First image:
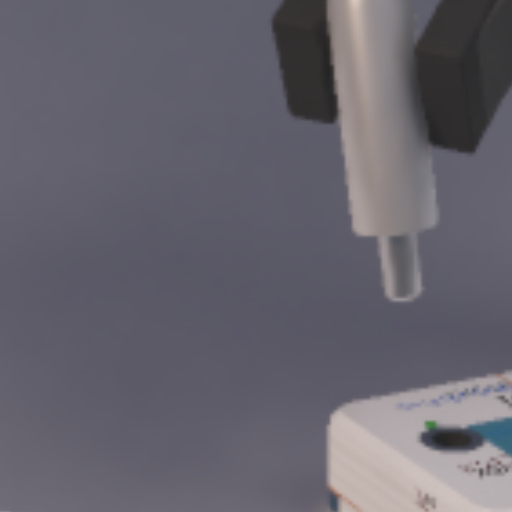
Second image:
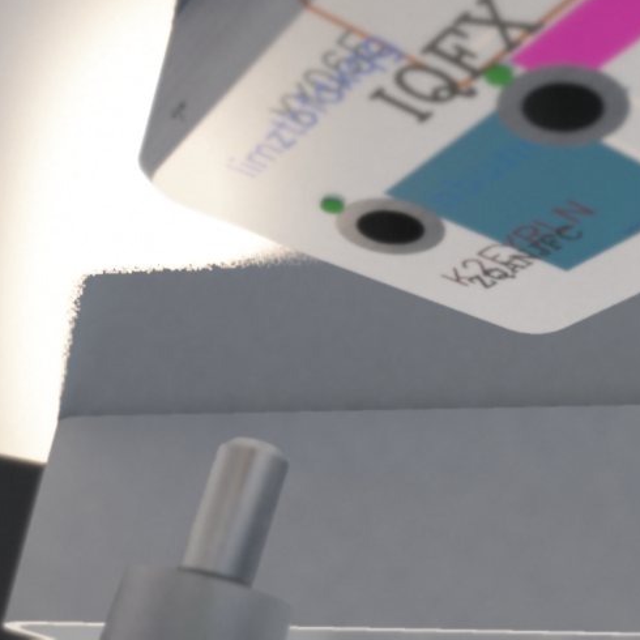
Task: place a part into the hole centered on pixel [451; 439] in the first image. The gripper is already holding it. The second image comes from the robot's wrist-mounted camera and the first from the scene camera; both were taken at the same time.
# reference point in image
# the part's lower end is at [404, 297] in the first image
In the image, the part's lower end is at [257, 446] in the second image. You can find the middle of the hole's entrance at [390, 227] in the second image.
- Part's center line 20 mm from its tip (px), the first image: [388, 164]
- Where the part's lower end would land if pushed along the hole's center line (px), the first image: [400, 428]
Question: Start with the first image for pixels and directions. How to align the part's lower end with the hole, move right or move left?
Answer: Right
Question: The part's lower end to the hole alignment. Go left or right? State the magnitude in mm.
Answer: 7.6 mm right
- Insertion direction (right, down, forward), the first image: [-0.01, 0.96, 0.27]
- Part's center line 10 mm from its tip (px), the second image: [215, 576]
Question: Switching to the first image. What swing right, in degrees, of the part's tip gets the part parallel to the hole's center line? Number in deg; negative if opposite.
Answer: -8
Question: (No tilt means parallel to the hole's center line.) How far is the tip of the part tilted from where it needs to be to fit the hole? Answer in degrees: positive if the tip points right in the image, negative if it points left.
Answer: +8°
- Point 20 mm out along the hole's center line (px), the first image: [456, 311]
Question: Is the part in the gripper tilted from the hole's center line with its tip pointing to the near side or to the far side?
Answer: Near side
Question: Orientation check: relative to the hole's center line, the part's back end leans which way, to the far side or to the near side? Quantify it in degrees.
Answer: 3° to the far side
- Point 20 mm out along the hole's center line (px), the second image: [366, 446]
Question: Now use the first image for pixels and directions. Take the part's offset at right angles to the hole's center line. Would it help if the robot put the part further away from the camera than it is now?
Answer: No
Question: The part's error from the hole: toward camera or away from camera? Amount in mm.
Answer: Away from camera, 3.5 mm.
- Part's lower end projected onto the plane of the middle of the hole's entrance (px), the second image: [294, 220]
